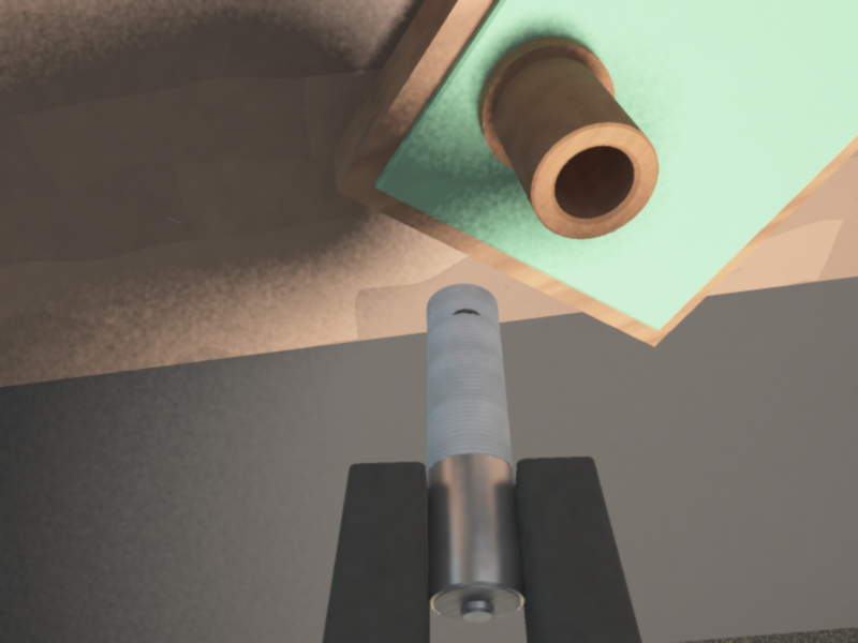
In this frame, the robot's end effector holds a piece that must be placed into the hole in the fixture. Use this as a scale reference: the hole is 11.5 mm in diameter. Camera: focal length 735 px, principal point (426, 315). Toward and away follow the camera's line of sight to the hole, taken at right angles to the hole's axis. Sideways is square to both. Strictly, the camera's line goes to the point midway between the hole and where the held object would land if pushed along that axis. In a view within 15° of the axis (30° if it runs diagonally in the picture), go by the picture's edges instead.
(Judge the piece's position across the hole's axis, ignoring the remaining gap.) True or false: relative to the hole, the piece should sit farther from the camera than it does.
False
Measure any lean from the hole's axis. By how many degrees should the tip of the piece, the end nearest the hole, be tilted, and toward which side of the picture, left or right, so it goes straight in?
10.5° to the left
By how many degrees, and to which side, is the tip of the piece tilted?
10.5° to the right
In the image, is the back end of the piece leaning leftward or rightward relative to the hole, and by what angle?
Leftward, 10.5°
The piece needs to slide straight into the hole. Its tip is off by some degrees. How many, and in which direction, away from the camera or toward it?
4.7 degrees, toward the camera.
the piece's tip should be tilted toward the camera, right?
no
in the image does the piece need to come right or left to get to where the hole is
right
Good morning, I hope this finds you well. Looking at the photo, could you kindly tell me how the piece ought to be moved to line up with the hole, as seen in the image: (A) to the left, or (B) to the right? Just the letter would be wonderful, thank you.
B
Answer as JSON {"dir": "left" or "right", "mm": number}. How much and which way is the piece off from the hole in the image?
{"dir": "left", "mm": 24.2}
